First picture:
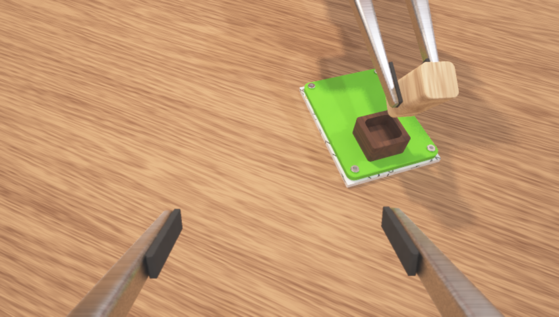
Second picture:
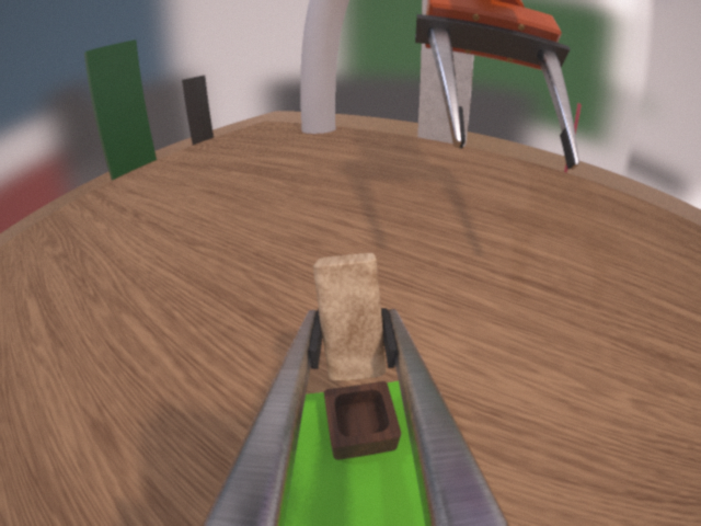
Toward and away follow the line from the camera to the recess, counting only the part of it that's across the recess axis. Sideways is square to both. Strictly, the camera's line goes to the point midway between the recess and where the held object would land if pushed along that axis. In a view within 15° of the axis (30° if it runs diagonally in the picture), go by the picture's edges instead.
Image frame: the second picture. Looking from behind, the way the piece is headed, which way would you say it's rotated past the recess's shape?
Clockwise.

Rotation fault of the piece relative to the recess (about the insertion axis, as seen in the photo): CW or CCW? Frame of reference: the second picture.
CW

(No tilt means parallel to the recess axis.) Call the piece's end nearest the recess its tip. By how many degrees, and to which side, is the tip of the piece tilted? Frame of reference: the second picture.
6° to the right

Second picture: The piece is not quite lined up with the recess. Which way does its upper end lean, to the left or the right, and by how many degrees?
To the left, 6°

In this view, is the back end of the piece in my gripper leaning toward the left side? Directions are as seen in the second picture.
Yes

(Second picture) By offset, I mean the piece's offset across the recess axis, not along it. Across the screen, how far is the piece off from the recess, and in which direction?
1.6 mm to the left

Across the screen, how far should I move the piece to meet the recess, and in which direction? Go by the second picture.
1.6 mm to the right

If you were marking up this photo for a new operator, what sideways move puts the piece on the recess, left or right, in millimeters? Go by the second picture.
Right, 1.6 mm

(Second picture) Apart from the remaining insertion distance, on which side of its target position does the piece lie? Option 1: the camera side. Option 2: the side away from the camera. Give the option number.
2

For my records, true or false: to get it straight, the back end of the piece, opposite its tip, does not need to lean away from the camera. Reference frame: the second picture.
True

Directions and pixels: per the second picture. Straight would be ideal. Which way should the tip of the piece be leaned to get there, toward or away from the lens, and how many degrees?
Away from the lens, 27°

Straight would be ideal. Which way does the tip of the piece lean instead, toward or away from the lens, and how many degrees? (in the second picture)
Toward the lens, 27°
